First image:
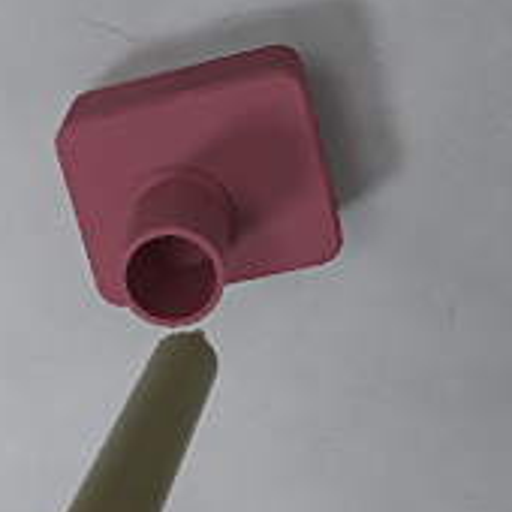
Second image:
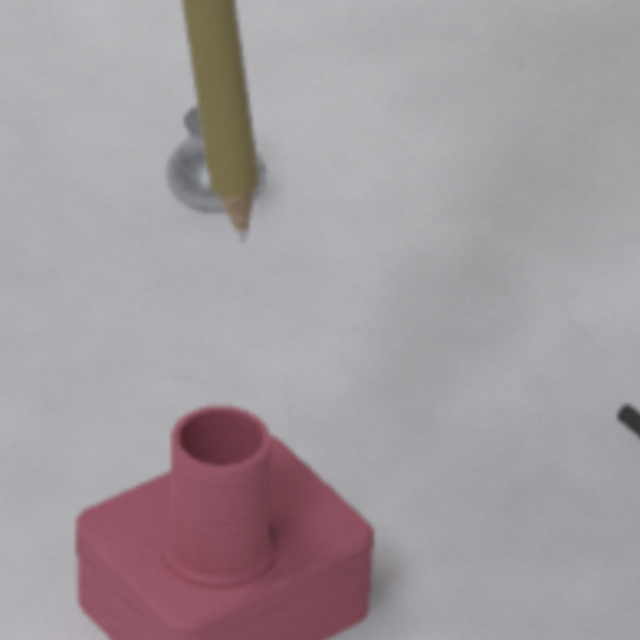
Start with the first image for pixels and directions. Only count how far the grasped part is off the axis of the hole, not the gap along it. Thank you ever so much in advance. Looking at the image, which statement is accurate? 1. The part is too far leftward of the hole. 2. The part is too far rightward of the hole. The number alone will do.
2
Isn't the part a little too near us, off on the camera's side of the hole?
Yes
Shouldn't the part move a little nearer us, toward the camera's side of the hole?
No
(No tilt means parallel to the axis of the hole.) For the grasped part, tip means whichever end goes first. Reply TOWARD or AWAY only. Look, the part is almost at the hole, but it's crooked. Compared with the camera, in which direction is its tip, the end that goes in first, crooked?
AWAY
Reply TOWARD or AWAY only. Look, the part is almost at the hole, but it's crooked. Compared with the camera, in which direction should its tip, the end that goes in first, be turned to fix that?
TOWARD
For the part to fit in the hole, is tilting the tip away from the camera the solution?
No
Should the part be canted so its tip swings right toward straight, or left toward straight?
Left
